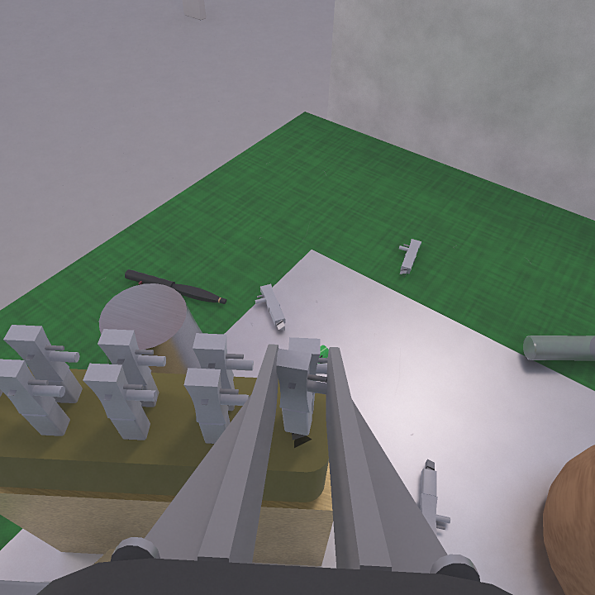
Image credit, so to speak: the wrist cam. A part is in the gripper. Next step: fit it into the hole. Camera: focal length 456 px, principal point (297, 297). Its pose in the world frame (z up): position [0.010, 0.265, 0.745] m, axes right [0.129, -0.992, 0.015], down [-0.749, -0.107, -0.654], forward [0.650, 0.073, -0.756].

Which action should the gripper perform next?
Tilt the part's tail end 3° to the right, pivoting on its lower end. Roll it 10° anticlockwise, as seen from its tail end. Move the part 1 mm to the right and 2 mm toward the viewer. Then slide it straight in.
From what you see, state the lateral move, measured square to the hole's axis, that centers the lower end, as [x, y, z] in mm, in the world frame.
[-1.7, -0.7, 0.0]
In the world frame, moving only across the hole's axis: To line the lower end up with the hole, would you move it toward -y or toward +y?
-y
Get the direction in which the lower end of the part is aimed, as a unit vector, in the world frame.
[-0.02, -0.06, -1.00]
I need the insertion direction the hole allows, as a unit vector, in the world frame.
[0.00, 0.00, -1.00]
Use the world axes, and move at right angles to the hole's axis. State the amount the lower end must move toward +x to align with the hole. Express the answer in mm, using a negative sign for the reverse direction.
-2
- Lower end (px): (299, 433)
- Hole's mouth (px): (300, 438)
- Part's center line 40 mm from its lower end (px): (294, 374)
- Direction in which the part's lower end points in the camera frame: [0.04, 0.67, 0.74]
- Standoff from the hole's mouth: 1 mm
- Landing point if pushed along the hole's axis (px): (299, 434)
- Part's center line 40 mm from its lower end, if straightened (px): (301, 377)
